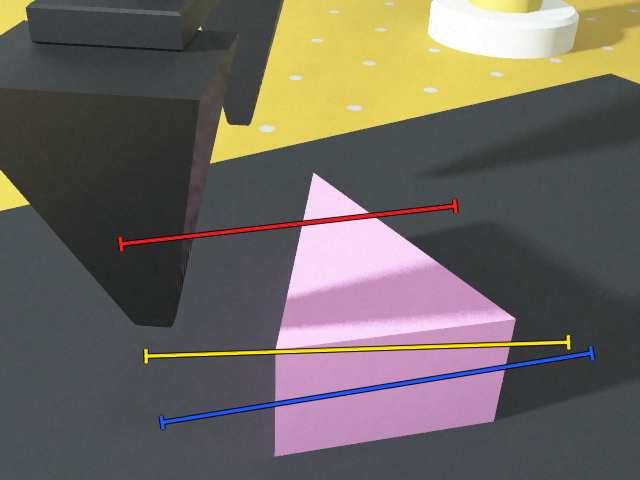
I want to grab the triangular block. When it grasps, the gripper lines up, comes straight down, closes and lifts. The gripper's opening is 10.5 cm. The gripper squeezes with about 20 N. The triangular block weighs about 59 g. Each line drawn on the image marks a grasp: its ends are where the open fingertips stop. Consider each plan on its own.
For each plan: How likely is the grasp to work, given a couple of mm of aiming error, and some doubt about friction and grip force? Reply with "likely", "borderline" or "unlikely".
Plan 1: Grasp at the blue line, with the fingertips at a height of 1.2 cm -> likely
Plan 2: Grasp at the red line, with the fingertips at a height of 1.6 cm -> likely
